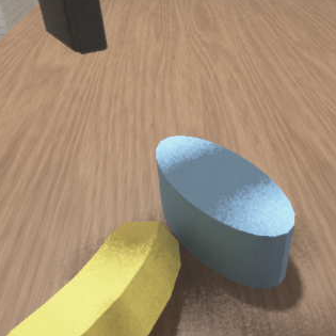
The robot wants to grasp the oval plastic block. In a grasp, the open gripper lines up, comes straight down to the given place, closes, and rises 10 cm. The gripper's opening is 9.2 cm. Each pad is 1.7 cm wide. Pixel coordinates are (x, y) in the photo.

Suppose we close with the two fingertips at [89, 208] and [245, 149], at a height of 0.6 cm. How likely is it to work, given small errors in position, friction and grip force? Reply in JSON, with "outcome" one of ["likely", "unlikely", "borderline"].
{"outcome": "borderline"}
